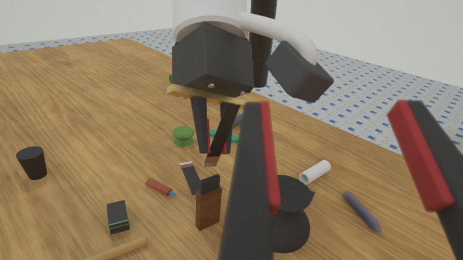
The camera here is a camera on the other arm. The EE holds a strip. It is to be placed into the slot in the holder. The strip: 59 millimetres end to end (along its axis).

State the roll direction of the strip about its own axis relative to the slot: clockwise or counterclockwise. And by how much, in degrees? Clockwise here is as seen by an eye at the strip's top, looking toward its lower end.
6 degrees counterclockwise
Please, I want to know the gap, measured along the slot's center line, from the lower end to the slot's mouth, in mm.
12
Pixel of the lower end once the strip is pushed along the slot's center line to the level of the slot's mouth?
[208, 176]
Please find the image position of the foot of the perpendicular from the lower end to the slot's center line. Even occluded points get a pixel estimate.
[210, 168]
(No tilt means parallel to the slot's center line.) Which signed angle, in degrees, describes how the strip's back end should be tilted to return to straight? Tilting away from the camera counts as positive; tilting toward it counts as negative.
-12°
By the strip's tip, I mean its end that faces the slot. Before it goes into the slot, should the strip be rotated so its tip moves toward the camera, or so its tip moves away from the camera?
It should be rotated so its tip moves away from the camera.
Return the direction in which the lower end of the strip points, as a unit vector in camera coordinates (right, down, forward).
[-0.36, 0.88, 0.30]
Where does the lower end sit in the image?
[209, 166]
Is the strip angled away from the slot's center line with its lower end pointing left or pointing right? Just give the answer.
Left
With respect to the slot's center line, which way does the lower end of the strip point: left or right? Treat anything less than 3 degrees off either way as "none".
Left
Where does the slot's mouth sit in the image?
[209, 178]
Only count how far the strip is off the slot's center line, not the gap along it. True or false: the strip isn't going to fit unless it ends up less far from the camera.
True
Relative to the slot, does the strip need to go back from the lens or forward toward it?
Forward toward the lens, 2 mm.
